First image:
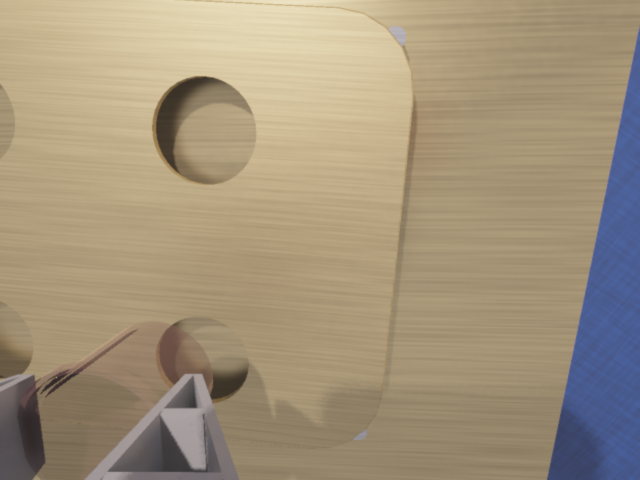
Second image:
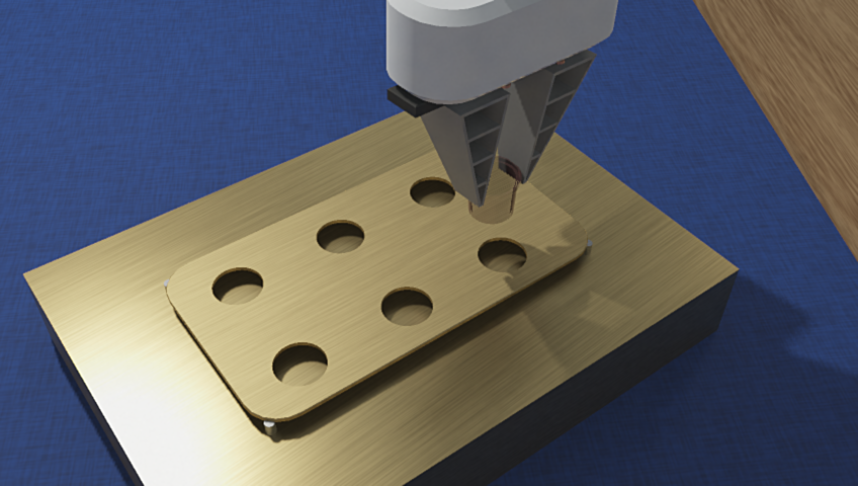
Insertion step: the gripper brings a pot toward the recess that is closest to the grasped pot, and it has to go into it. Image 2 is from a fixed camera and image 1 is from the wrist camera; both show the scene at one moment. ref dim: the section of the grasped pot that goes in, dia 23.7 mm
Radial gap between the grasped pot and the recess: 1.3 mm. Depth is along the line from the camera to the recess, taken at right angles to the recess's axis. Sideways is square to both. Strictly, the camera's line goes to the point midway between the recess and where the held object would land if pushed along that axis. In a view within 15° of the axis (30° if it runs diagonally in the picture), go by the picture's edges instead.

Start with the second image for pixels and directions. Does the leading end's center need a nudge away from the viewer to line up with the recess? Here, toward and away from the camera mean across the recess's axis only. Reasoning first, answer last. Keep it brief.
The second image: leading end at (491, 207), recess at (502, 254)
The first image: leading end at (160, 371), recess at (202, 361)
Let g be the gap along the axis, d the offset away from the second image's camera, and s the offset to the right in the second image
s ≈ -7.9 mm
In the second image it looks 23.7 mm out along the axis: 0.71 g + 0.71 d + 0.01 s = 23.7
In the first image it looks 6.4 mm out along the axis: 0.54 g - 0.82 d + 0.18 s = 6.4
Solving: g = 25.9 mm, d = 7.5 mm
Answer: No
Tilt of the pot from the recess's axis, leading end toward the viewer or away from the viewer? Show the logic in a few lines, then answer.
Leading end at (491, 207)
20 mm back along its center line: (492, 179)
If it were straight, that would be at (493, 177)
The difference has a component of 2.0 px toward the viewer
At about 1.3 px/mm, that's 2.0 / 1.3 = 1.5 mm
Its tail end leans asin(1.5 / 20) = 4° that way, so its leading end points away from the viewer
Answer: Away
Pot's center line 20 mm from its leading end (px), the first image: (105, 433)
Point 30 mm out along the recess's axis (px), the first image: (155, 428)
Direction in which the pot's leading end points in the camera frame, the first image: [0.14, -0.26, 0.96]
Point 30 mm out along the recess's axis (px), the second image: (506, 212)
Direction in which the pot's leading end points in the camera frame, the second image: [0.01, 0.66, 0.75]
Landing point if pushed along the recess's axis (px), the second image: (488, 243)
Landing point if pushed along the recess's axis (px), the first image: (200, 323)
